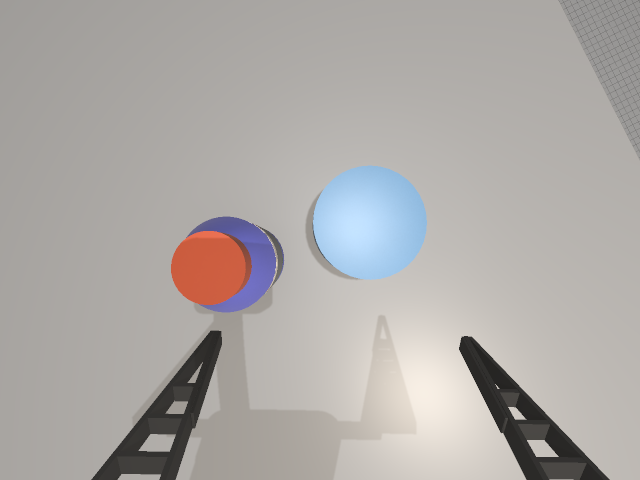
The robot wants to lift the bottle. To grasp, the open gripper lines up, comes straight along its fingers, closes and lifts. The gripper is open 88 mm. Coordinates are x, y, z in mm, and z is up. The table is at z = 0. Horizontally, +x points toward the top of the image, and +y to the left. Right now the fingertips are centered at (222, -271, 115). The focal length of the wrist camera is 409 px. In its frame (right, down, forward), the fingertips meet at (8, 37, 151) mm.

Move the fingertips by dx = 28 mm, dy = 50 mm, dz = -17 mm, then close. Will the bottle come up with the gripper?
Yes.

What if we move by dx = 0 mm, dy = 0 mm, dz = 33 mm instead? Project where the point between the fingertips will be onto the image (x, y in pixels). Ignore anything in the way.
(351, 365)

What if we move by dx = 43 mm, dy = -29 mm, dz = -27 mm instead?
(402, 226)

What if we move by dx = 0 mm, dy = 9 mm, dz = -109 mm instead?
(313, 301)

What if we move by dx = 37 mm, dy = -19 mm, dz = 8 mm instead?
(397, 239)

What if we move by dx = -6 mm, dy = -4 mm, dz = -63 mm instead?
(339, 324)

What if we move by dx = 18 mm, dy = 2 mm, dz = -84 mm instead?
(326, 275)

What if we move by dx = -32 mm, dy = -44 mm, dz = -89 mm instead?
(405, 360)

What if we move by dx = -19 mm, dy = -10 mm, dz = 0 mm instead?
(369, 390)
